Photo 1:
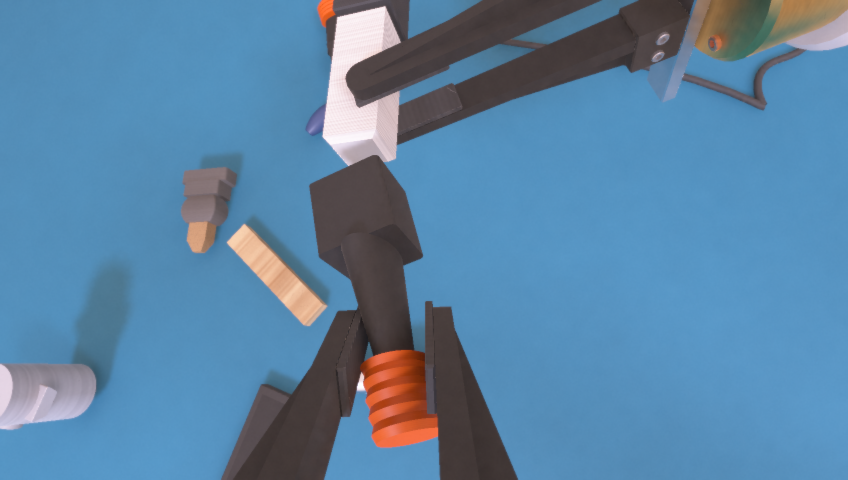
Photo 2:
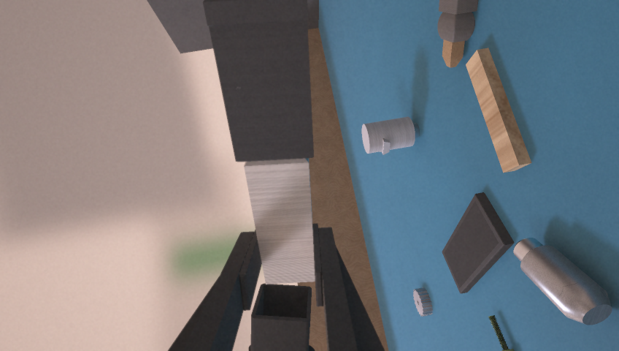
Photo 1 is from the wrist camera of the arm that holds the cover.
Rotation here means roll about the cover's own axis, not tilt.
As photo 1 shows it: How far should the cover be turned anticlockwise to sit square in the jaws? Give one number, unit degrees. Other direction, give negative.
-19

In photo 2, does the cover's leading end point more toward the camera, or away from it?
Toward

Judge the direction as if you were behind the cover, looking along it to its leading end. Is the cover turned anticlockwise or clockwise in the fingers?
Anticlockwise

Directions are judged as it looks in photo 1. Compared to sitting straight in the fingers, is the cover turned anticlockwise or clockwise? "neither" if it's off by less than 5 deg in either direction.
Anticlockwise

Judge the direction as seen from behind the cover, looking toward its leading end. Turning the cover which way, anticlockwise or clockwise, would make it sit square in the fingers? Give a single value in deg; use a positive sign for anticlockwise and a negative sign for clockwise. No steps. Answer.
-19
